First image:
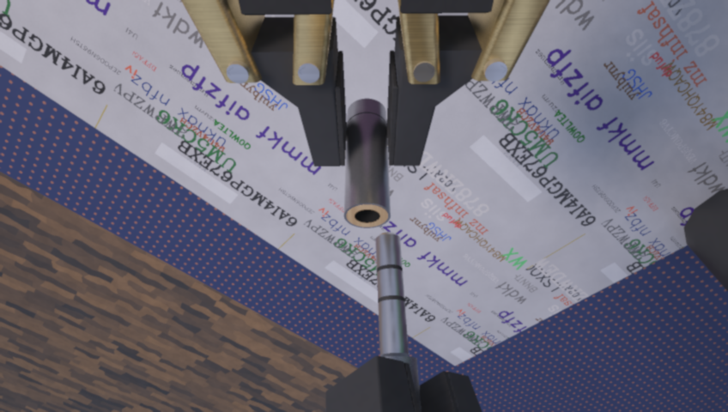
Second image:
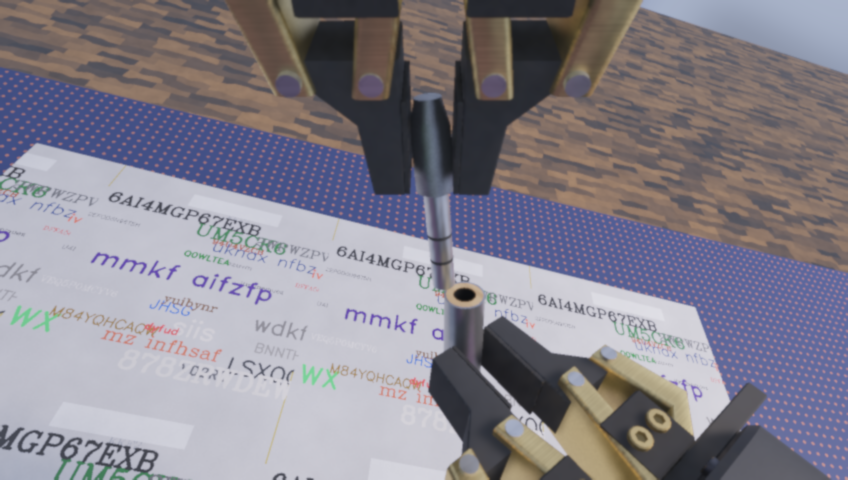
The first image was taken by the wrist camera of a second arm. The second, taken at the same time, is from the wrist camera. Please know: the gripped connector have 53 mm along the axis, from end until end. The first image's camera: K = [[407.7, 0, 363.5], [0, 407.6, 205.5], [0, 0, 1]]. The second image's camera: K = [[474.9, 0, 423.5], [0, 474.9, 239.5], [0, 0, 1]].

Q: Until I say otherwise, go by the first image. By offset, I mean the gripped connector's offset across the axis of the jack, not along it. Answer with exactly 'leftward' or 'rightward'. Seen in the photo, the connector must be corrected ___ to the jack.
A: leftward
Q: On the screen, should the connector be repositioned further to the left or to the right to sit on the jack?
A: It should be repositioned further to the left.
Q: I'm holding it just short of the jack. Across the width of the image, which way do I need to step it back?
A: To the left.
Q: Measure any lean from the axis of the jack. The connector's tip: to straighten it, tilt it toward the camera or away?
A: Away, by 5°.
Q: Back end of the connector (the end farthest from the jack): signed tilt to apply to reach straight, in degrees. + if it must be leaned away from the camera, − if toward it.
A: -5°
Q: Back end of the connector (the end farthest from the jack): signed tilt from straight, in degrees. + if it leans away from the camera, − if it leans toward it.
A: 5°
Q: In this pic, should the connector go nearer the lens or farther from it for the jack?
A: Nearer
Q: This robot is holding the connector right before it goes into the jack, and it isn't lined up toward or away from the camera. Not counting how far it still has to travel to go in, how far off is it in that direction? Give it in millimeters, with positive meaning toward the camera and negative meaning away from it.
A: -3 mm
